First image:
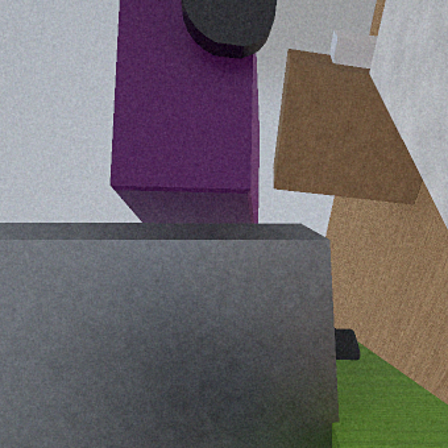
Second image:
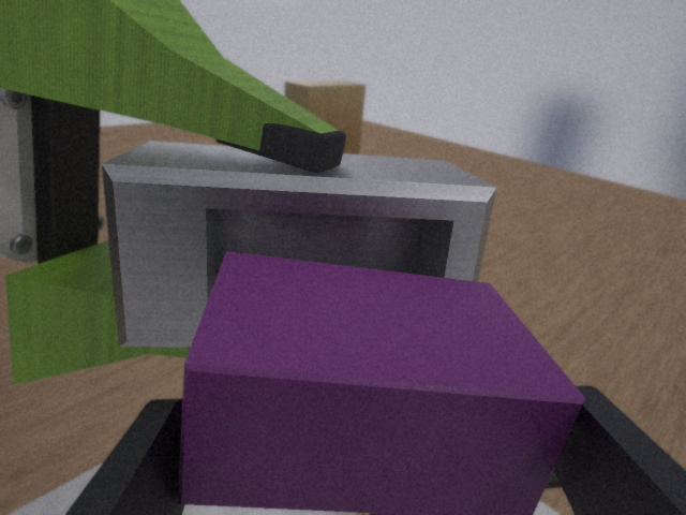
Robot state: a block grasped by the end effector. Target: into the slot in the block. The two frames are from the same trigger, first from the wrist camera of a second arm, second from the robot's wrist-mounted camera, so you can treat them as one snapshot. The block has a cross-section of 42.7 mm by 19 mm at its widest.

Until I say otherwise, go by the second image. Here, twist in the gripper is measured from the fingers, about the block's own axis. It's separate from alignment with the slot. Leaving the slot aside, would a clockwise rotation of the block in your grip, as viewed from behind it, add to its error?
Yes
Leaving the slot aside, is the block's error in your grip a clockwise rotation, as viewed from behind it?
Yes
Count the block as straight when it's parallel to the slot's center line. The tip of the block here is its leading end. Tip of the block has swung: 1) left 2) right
2
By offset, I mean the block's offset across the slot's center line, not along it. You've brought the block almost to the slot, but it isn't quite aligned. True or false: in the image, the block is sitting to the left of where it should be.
False
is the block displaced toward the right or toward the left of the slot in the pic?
toward the right
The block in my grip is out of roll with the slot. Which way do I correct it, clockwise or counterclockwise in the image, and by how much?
Counterclockwise, by 5°.
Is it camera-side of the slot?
No.
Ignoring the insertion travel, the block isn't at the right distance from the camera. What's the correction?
Bring it closer to the camera.
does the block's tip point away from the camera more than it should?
no
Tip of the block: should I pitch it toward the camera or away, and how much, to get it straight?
Away, 2°
